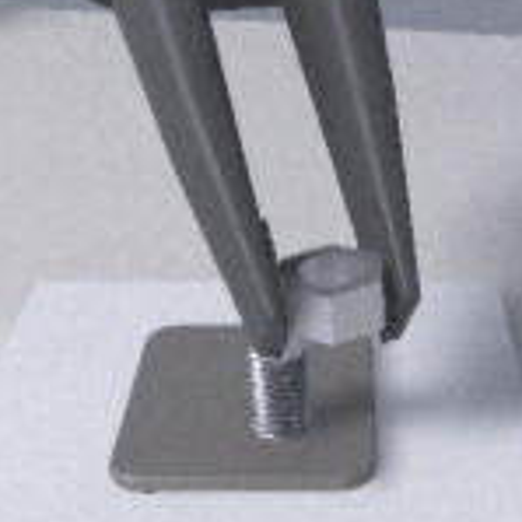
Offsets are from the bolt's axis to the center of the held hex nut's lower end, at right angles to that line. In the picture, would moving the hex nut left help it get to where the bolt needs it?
Yes

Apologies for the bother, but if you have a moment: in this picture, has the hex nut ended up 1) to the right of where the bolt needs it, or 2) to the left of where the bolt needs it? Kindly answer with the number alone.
1

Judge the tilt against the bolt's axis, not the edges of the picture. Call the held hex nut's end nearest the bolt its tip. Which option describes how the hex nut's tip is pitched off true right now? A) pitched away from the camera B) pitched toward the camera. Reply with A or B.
A

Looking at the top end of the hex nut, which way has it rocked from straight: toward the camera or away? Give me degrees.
Toward the camera, 5°

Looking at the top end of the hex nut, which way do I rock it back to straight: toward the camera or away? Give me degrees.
Away from the camera, 5°

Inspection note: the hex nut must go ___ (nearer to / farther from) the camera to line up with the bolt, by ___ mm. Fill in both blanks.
Farther from, 11.9 mm

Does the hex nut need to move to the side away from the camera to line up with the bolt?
Yes

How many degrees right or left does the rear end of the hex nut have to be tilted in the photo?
3° right.

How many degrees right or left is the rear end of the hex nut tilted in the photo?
3° left.

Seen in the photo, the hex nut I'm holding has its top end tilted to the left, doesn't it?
Yes
